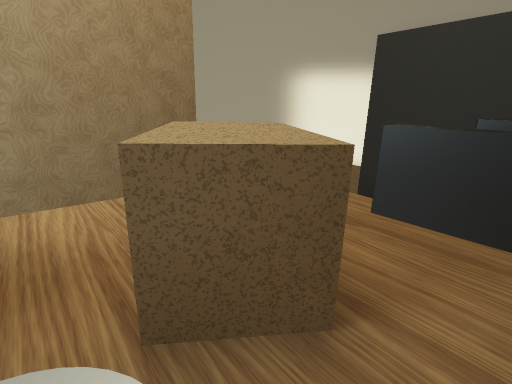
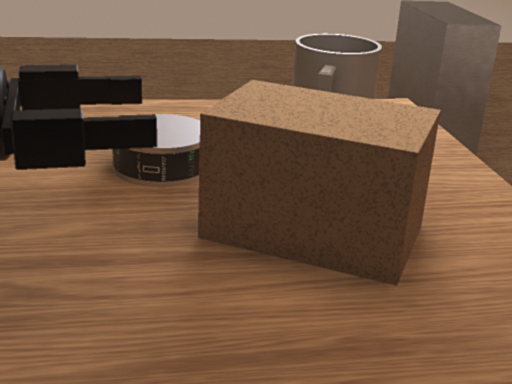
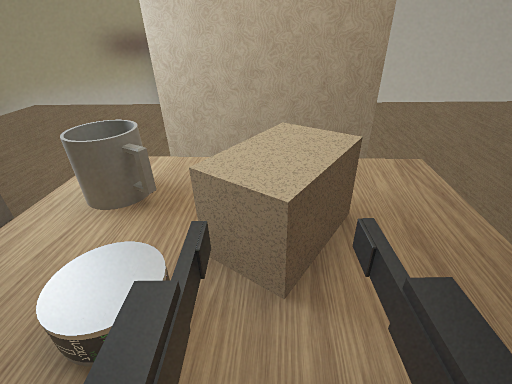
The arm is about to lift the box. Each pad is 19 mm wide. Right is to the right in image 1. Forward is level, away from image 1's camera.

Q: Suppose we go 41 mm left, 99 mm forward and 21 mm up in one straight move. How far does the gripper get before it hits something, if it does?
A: All the way
